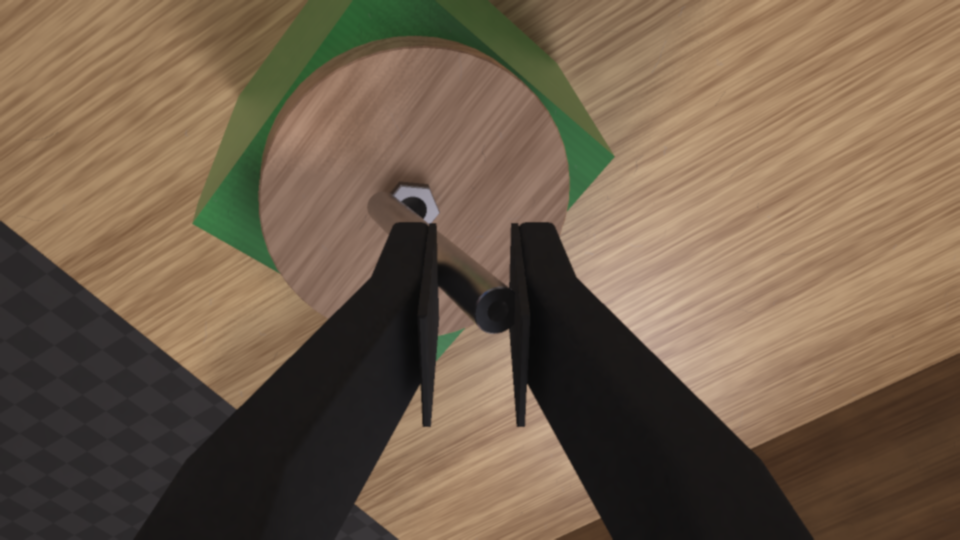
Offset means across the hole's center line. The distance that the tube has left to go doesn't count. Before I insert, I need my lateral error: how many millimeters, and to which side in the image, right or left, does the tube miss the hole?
8.0 mm, left

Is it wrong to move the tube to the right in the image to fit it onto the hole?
No

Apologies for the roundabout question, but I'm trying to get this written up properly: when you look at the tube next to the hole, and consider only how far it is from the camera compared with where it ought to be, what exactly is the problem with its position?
It's too close to the camera

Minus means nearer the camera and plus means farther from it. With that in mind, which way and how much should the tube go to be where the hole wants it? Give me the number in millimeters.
+7.5 mm

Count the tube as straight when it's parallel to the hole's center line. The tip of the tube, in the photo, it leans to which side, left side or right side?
left

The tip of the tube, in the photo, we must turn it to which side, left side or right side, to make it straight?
right

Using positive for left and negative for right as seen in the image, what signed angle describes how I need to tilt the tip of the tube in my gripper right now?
-10°

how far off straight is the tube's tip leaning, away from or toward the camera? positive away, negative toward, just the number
+7°
